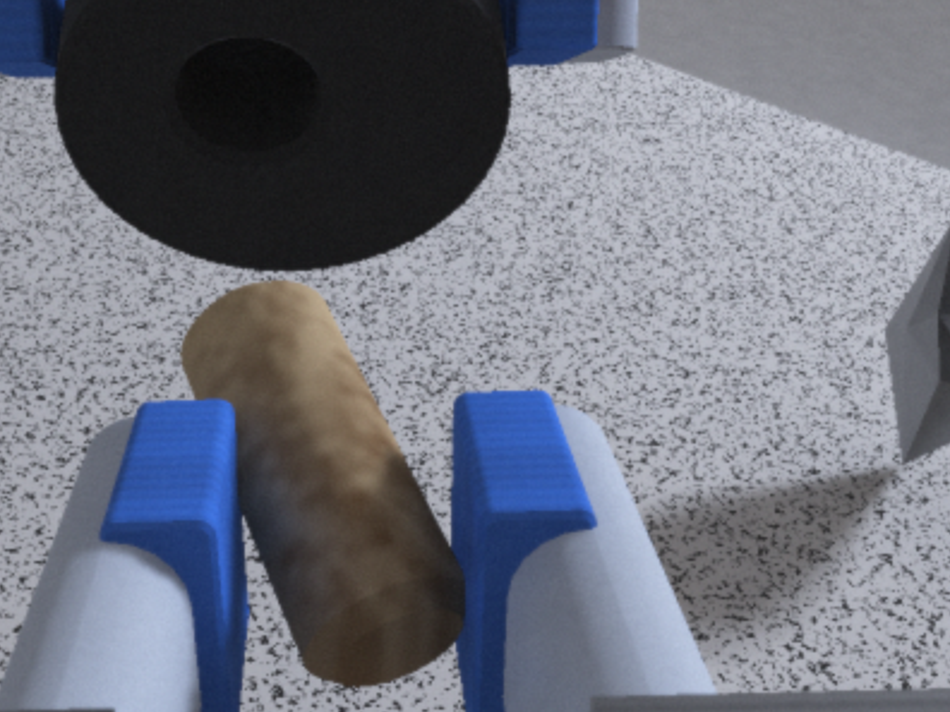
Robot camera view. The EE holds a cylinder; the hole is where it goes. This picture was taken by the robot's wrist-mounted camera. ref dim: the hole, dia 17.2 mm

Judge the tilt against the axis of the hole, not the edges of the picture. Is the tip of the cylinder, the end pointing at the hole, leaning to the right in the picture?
No
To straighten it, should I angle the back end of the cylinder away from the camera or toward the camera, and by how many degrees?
Away from the camera, 4.4 degrees
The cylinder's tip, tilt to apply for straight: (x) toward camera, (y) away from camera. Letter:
x
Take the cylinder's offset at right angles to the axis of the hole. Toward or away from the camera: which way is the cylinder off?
Away from the camera
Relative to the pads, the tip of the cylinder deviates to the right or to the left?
Left
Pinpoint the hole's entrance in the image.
[248, 104]
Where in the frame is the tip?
[249, 325]
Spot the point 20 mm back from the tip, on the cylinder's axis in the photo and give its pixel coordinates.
[316, 470]
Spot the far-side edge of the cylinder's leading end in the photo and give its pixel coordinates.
[250, 363]
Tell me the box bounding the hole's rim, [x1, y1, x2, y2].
[174, 45, 321, 158]
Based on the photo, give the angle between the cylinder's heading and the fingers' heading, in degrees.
33.8 degrees
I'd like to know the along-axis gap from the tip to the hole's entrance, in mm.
30.8 mm
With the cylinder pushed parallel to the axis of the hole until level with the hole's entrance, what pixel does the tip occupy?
[252, 119]
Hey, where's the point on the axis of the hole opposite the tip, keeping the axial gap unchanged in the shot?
[244, 311]
